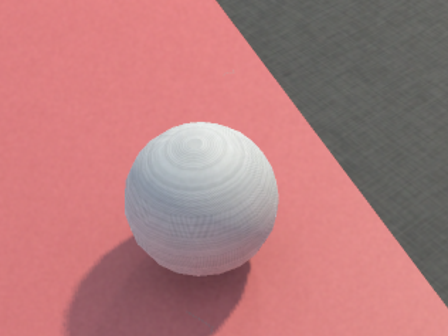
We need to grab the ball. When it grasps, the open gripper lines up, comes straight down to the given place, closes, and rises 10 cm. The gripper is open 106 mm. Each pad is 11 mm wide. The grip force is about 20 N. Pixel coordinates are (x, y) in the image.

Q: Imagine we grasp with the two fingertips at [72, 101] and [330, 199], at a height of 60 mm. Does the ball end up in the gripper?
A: No.
